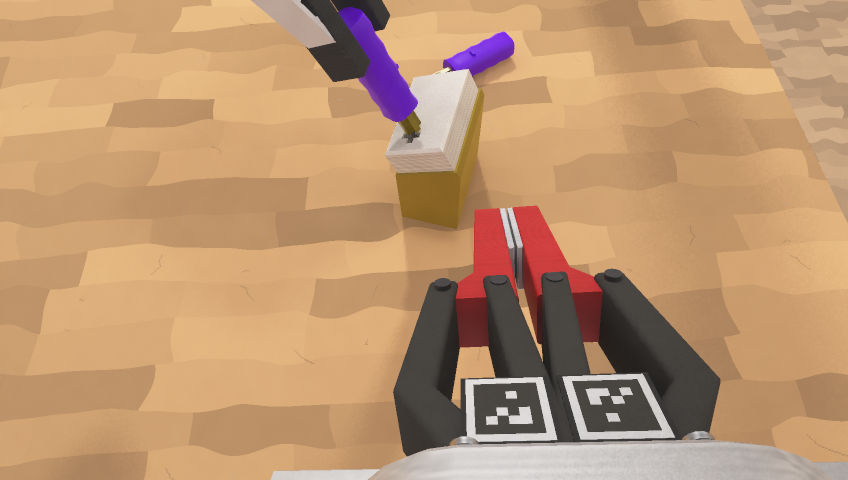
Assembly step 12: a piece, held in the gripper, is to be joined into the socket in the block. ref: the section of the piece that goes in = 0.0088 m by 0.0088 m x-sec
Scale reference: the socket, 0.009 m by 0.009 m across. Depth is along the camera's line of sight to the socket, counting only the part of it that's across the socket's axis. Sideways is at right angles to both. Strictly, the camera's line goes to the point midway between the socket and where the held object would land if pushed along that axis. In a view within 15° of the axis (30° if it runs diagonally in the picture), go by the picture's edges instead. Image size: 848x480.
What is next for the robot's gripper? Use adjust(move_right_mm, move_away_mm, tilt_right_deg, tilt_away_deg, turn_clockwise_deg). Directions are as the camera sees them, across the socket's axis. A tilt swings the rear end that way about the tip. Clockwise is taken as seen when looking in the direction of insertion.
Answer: adjust(-2.6, -3.0, 0, 0, -29)
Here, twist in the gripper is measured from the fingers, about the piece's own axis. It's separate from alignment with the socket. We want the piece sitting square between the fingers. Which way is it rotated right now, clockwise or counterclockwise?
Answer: Right now it's rotated clockwise, by 29°.
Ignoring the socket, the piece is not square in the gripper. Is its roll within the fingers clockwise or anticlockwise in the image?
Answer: Clockwise
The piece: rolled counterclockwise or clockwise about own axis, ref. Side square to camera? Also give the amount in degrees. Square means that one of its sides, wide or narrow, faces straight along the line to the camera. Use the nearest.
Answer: Counterclockwise, 20°
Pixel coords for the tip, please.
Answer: (413, 128)
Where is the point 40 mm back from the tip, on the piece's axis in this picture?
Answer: (372, 65)
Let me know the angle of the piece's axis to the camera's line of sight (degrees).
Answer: 51°
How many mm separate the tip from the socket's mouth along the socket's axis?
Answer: 0.2 mm
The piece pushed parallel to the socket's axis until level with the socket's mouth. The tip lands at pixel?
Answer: (413, 128)
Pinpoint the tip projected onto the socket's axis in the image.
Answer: (411, 134)
